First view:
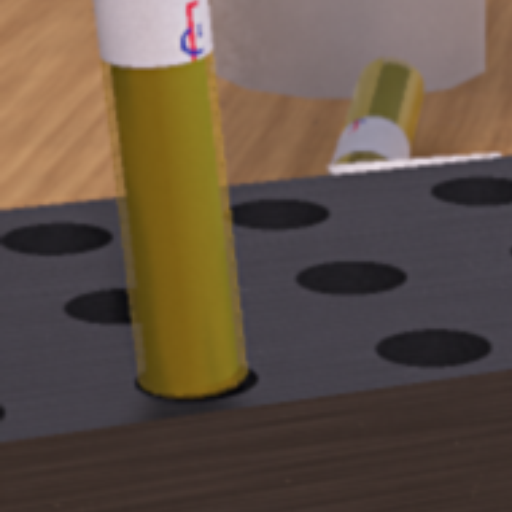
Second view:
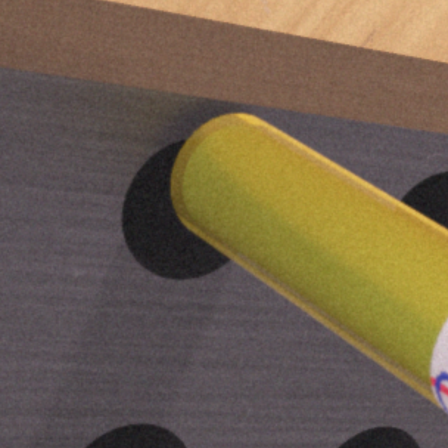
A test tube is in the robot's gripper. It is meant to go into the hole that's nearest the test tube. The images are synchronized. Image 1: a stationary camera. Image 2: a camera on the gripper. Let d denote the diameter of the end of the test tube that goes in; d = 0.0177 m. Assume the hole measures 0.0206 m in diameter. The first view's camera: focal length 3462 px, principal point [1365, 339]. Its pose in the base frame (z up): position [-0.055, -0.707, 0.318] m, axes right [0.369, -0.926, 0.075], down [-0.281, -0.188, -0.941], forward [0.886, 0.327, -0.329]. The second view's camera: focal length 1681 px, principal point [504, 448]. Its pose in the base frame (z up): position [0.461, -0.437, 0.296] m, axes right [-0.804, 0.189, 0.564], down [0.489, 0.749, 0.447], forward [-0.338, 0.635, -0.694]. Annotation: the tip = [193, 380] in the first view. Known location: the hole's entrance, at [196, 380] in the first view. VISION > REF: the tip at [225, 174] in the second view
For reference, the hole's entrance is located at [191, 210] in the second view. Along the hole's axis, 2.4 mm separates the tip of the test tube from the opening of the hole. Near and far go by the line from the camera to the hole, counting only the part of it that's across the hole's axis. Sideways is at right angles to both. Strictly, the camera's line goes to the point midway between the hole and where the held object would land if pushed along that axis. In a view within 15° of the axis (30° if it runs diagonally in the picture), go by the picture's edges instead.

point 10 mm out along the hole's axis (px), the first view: [194, 326]
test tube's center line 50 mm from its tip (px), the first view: [162, 104]
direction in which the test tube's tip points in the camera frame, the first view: [-0.02, 0.93, 0.38]
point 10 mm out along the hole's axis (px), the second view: [224, 236]
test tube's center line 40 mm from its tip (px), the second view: [395, 285]
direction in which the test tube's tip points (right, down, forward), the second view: [-0.62, -0.44, 0.65]
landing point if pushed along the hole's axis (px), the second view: [217, 168]
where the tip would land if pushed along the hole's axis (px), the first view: [194, 394]

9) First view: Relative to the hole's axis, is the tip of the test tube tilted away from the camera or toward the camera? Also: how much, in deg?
away, 2°

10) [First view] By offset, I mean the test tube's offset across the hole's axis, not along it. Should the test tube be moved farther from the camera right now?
Yes

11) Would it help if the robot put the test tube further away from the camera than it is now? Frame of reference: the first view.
Yes

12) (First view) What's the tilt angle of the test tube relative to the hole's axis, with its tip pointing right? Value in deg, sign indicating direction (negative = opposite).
+4

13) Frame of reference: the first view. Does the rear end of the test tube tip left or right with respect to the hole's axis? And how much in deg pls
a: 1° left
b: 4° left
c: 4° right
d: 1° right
b

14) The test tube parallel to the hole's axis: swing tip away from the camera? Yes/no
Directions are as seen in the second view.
yes

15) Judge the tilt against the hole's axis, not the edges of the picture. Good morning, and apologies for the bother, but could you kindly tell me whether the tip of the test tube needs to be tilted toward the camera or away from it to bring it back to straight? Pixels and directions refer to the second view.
Away
